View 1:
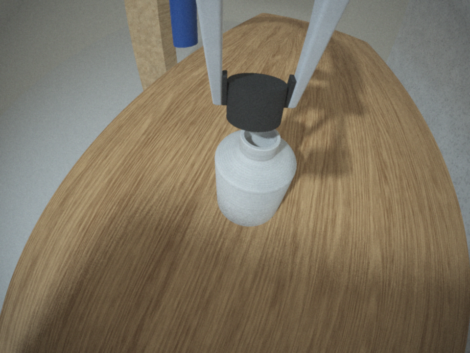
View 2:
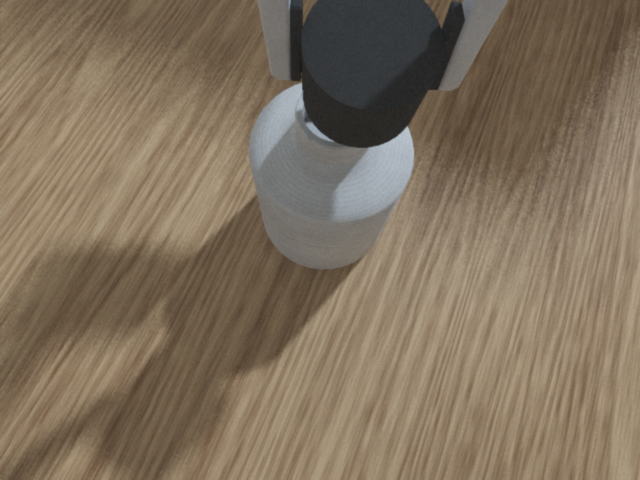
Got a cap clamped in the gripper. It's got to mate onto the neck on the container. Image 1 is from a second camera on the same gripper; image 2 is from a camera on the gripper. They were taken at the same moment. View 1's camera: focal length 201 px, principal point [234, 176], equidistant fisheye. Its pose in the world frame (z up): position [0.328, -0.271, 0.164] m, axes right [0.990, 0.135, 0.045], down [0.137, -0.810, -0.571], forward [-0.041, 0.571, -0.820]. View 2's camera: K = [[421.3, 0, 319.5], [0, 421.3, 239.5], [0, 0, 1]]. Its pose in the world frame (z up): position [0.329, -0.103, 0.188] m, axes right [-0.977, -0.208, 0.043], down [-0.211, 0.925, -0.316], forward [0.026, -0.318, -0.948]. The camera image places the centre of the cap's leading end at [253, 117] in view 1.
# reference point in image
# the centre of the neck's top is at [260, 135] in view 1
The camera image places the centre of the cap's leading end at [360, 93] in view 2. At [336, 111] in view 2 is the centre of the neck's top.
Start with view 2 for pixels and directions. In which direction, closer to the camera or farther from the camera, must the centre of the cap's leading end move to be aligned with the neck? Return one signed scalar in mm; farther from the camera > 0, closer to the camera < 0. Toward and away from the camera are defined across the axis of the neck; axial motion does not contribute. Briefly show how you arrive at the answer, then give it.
View 2: lower end at [360, 93], neck at [336, 111]
View 1: lower end at [253, 117], neck at [260, 135]
Let g be the gap along the axis, d the offset away from view 2's camera, and s the offset to the right in view 2
s ≈ 5.7 mm
In view 2 it looks 5.6 mm out along the axis: 0.58 g + 0.81 d - 0.03 s = 5.6
In view 1 it looks 9.1 mm out along the axis: 0.74 g - 0.67 d - 0.08 s = 9.1
Solving: g = 11.7 mm, d = -1.3 mm
=> +1.3

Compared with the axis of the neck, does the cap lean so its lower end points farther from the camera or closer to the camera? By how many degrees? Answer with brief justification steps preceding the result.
Lower end at [360, 93]
20 mm back along its center line: [371, 49]
If it were straight, that would be at [371, 36]
The difference has a component of 12.0 px closer to the camera
At about 3.52 px/mm, that's 12.0 / 3.52 = 3.4 mm
Its back end leans asin(3.4 / 20) = 10° that way, so its lower end points farther from the camera
=> 10 degrees farther
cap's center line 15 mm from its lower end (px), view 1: [256, 93]
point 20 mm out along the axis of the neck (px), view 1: [265, 108]
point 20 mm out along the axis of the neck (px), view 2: [343, 64]
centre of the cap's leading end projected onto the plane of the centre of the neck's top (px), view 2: [354, 118]
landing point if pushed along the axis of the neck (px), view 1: [251, 132]

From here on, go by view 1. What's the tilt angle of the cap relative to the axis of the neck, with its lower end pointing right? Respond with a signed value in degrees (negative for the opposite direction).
+2

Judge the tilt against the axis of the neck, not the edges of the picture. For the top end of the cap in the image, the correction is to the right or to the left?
right

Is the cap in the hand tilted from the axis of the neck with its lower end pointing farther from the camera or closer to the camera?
closer

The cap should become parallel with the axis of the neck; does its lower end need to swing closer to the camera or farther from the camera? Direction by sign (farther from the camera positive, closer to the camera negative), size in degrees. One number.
+10
